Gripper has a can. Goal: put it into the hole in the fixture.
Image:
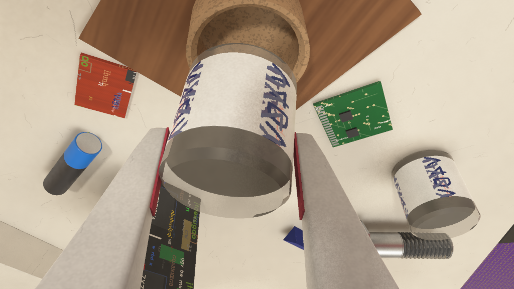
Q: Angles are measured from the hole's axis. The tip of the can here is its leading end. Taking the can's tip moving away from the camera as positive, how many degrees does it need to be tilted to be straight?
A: 5°
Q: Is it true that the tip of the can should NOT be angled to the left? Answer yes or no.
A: no
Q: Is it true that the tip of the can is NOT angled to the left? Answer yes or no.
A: yes
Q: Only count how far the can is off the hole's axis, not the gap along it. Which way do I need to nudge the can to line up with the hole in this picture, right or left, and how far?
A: Right, 2 mm
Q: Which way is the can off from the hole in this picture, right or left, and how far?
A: Left, 2 mm
